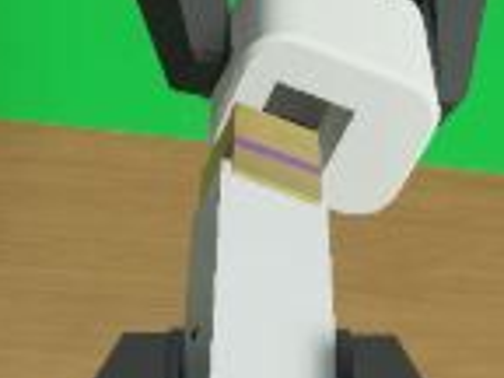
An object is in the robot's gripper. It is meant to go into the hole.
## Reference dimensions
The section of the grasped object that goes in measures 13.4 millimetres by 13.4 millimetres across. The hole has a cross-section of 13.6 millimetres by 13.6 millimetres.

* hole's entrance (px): [298, 131]
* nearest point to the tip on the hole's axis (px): [299, 163]
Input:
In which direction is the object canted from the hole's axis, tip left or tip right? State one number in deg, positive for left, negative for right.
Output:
0
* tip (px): [259, 150]
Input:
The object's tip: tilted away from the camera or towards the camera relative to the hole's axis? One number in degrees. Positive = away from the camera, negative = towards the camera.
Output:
0
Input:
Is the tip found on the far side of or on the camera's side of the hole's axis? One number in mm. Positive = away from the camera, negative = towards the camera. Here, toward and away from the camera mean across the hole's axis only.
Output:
-2.3
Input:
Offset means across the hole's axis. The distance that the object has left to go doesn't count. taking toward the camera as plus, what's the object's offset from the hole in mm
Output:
+2.3 mm
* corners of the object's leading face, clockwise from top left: [237, 101], [315, 131], [280, 197], [204, 168]
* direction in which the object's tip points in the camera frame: [0.00, -0.67, 0.74]
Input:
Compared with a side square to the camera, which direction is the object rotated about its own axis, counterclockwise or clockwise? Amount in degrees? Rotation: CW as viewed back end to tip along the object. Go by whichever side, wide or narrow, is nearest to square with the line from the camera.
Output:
23° clockwise
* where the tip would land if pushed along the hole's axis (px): [259, 119]
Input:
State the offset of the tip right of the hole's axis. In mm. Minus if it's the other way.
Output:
-6.1
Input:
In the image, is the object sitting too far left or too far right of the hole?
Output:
Left
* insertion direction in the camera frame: [0.01, -0.68, 0.74]
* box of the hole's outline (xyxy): [242, 80, 356, 179]
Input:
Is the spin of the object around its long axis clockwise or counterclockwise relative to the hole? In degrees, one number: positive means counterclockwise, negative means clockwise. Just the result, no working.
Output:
-1
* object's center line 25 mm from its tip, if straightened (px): [257, 249]
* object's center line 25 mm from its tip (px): [258, 248]
